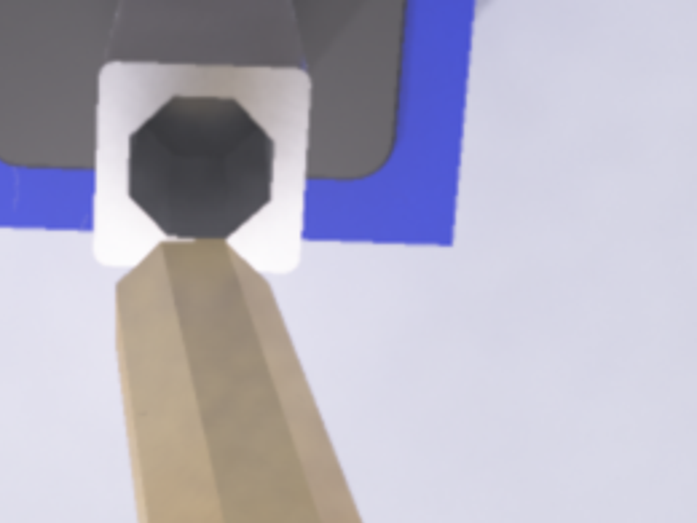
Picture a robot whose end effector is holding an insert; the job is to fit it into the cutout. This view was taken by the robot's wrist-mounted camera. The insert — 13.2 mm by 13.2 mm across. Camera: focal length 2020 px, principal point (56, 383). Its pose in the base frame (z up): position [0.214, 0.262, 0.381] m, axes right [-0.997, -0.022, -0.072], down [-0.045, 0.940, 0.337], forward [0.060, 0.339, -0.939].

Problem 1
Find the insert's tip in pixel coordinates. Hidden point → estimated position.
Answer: (191, 311)
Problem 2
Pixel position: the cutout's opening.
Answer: (200, 168)
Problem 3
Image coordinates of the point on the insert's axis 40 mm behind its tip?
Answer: (236, 490)
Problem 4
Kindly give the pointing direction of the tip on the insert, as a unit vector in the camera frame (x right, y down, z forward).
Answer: [-0.01, -0.33, 0.94]
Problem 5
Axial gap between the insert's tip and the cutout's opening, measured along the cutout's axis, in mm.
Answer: Hard to tell when looking along the axis: about 10 to 30 mm. A look from the side would settle it.
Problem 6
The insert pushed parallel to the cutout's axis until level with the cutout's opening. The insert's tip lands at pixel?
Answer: (193, 249)
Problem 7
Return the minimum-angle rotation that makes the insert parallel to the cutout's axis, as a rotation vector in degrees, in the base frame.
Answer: [0, 5, 0]
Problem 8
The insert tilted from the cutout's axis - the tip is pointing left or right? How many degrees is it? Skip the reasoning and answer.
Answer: left, 5°
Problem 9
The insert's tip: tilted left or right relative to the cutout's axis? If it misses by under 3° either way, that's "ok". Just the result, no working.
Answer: left
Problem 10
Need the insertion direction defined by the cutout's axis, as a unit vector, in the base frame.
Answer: [0.00, 0.00, -1.00]
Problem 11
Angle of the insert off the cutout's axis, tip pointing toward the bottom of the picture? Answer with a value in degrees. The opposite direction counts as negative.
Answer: 0
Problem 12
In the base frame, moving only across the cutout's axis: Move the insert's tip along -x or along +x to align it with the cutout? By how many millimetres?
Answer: -x, 0.3 mm
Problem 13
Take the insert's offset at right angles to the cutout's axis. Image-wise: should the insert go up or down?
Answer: Up
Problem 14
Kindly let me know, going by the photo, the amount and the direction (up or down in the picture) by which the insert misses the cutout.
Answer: Down, 7.9 mm
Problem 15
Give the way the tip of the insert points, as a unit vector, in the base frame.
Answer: [0.08, 0.01, -1.00]
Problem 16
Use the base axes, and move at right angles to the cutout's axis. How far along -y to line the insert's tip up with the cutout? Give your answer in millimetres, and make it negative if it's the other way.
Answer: 7.9
